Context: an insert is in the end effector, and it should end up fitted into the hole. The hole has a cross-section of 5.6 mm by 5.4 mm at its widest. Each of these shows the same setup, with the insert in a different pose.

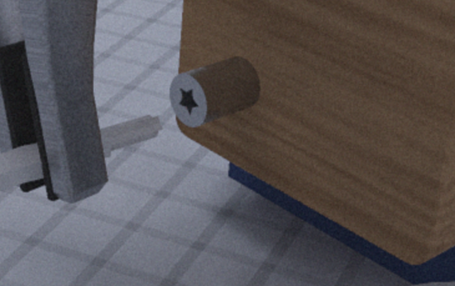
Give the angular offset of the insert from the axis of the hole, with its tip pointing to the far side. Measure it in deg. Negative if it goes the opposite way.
1.3
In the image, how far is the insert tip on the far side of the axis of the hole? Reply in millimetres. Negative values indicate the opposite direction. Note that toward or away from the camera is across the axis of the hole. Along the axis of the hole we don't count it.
1.5

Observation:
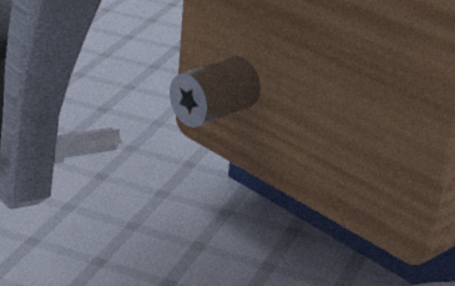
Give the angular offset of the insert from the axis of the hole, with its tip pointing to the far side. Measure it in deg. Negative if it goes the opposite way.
-2.4
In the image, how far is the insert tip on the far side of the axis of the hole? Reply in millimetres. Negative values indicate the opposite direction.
9.9

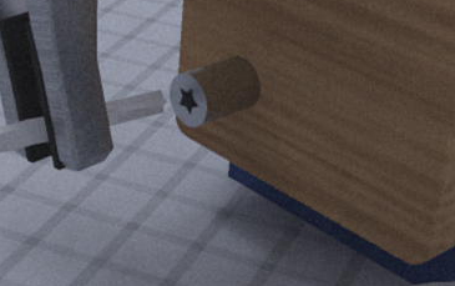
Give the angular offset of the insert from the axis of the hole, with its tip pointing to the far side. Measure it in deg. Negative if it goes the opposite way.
2.4
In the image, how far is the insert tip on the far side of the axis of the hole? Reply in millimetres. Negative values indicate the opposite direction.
2.6

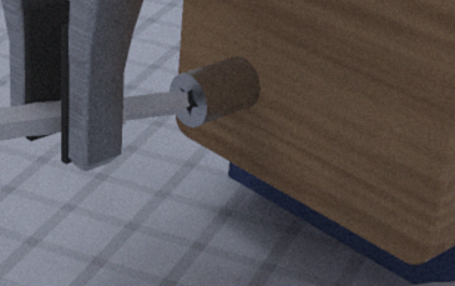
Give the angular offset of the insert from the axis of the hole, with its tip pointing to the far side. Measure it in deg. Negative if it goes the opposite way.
-14.0
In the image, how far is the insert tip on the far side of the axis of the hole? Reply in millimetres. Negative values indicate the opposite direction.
-1.4
